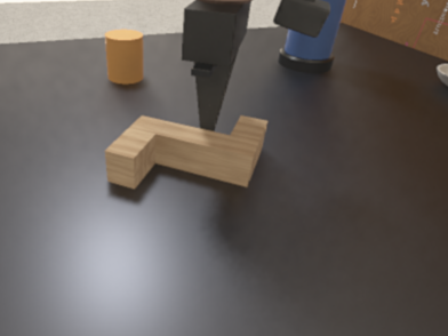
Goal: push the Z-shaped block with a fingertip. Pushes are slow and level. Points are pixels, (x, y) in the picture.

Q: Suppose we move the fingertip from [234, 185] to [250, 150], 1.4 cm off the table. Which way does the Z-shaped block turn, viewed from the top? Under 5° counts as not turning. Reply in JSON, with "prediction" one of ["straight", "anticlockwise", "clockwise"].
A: {"prediction": "anticlockwise"}
